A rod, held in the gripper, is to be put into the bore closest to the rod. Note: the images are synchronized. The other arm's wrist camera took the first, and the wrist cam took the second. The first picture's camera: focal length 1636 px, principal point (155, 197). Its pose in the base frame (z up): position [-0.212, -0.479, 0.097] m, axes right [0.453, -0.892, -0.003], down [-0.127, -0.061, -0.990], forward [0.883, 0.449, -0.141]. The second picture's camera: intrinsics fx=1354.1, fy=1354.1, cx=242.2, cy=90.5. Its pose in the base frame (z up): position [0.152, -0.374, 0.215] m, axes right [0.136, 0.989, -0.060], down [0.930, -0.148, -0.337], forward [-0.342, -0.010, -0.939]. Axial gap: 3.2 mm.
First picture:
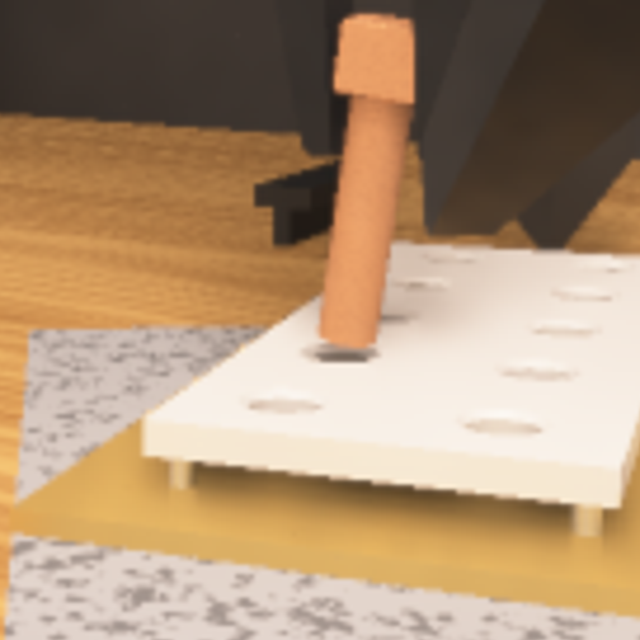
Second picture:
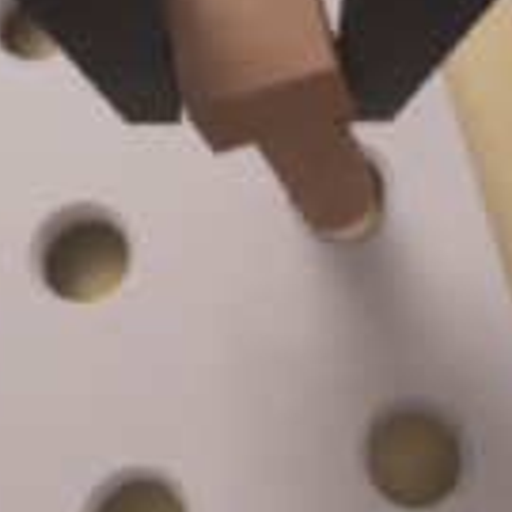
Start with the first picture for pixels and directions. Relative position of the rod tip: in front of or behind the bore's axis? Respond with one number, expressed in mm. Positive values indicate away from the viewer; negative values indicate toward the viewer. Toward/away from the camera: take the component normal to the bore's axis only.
0
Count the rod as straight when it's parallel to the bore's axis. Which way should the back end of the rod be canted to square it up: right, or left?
It should be canted left.
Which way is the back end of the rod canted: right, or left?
It's canted right.
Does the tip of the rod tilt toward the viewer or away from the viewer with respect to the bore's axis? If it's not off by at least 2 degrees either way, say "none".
away
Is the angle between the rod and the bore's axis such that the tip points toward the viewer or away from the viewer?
away
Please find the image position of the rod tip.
(346, 337)
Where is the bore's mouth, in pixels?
(339, 353)
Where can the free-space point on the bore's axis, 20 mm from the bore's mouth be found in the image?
(341, 257)
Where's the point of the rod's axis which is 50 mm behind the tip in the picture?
(382, 99)
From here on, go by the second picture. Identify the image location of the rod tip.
(333, 190)
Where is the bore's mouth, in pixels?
(341, 190)
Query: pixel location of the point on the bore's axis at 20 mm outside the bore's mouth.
(342, 151)
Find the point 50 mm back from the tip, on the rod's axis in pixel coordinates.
(270, 73)
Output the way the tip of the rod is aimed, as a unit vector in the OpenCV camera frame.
[0.21, 0.33, 0.92]
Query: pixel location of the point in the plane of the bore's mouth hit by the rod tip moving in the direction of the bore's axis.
(333, 196)
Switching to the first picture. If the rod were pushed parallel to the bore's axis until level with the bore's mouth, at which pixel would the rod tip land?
(346, 353)
